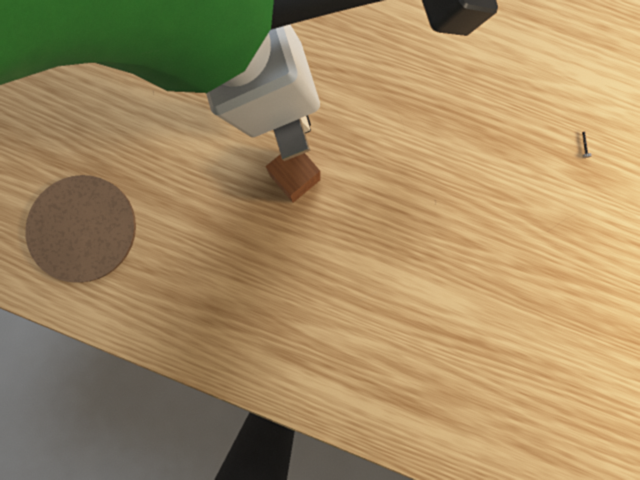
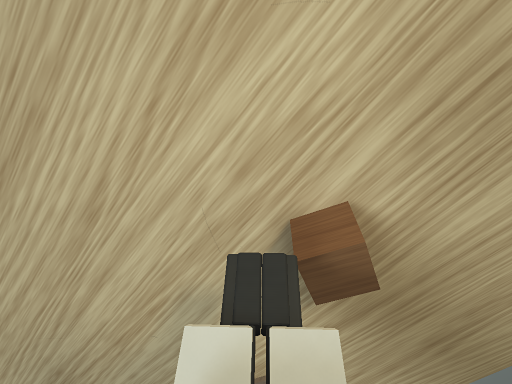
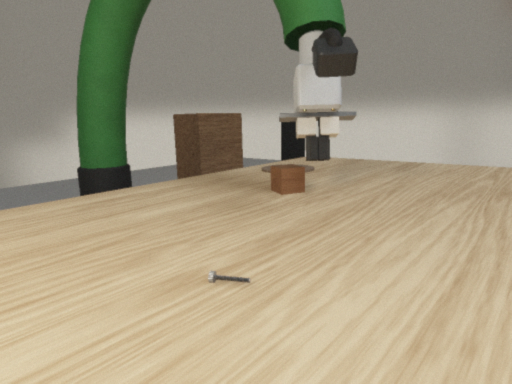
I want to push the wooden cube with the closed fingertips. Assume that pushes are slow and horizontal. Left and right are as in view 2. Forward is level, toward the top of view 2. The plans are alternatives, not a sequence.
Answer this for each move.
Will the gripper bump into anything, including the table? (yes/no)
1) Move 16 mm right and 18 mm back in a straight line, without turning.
no
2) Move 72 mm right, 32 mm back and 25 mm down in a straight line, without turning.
yes
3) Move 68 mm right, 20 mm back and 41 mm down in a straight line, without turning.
yes
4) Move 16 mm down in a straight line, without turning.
no
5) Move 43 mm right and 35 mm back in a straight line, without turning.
no
